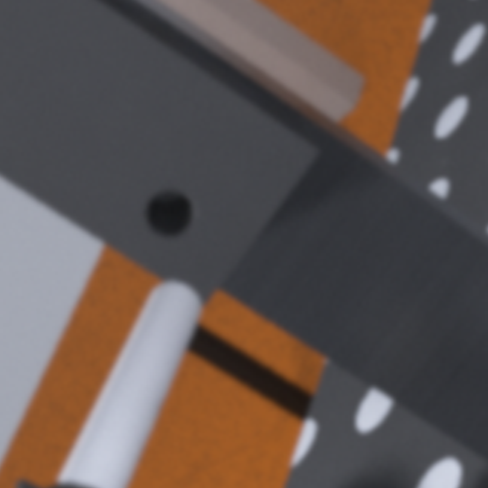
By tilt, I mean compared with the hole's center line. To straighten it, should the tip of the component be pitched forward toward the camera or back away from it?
The tip should be pitched back away from the camera.
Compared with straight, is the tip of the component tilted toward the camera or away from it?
The tip is tilted 8° toward the camera.
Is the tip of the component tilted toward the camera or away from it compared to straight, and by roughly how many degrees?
Toward the camera, 8°
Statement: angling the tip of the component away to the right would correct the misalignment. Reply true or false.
false
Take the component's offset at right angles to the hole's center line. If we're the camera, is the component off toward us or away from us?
away from us
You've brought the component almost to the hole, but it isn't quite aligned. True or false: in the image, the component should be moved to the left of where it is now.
False
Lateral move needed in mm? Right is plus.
2 mm
